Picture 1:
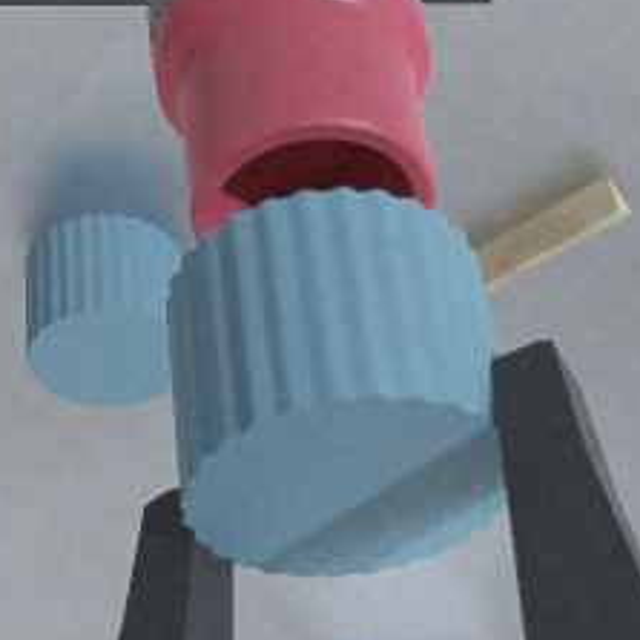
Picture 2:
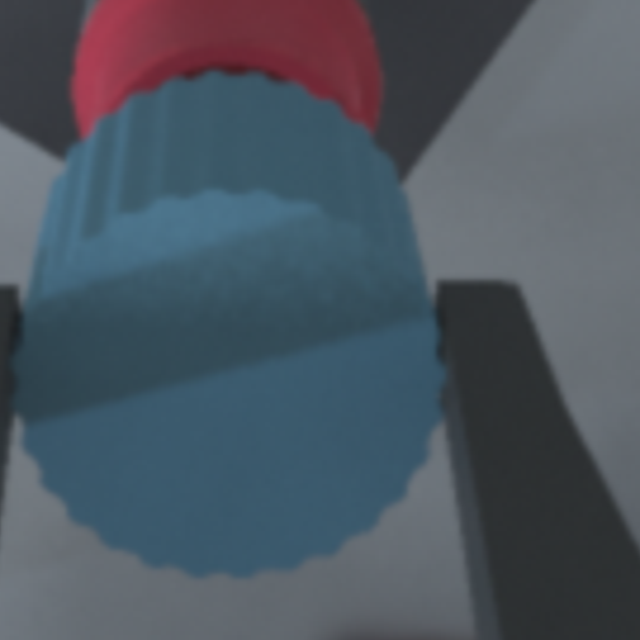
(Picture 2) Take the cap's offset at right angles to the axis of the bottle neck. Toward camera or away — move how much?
0.9 mm toward the camera.
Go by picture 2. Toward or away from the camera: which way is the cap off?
Away from the camera
